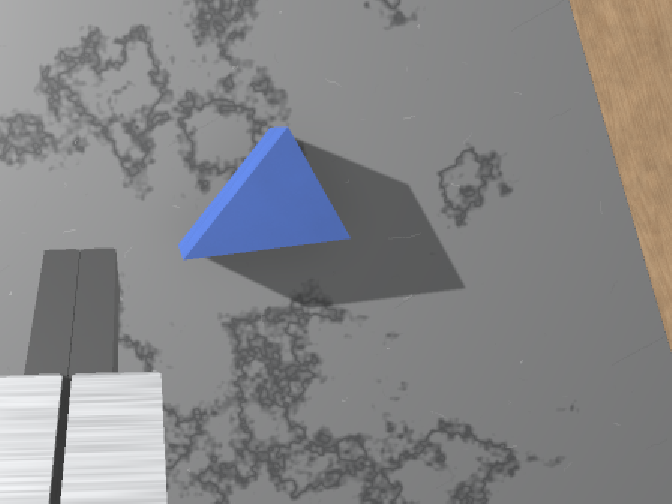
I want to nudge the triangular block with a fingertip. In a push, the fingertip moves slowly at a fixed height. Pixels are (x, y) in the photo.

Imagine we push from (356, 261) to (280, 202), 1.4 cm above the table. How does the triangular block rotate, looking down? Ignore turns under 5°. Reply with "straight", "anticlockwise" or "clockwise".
anticlockwise
